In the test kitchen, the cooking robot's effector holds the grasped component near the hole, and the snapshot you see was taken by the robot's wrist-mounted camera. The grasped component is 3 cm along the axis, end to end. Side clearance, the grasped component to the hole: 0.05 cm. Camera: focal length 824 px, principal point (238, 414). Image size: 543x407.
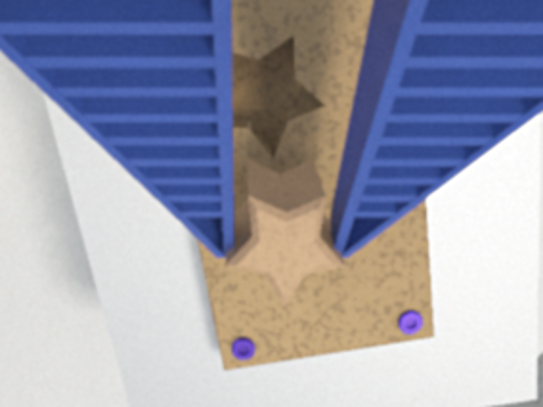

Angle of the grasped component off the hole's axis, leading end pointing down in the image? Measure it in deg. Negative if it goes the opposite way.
1
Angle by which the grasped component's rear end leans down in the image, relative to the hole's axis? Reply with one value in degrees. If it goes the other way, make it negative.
-1
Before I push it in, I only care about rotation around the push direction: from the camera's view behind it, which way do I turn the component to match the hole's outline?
Counterclockwise
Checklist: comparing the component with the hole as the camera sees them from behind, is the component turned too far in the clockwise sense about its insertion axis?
Yes
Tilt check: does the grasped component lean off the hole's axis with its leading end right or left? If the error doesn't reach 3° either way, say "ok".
ok
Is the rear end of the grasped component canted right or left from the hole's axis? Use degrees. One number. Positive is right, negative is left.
-1
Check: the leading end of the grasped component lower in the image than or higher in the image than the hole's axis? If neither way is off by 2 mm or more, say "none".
Lower
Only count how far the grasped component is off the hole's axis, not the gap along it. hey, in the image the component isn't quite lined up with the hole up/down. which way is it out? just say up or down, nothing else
down
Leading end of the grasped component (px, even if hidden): (278, 202)
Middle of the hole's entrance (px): (264, 96)
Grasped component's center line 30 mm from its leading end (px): (285, 249)
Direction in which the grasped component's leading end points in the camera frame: [0.00, -0.49, 0.87]
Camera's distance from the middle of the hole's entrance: 17.1 cm
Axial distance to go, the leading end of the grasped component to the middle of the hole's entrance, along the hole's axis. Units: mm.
Can't tell exactly from nearly end-on: about 0 to 14 mm. A look from the side would help.
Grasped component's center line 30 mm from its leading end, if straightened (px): (287, 251)
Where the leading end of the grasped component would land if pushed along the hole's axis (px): (278, 199)
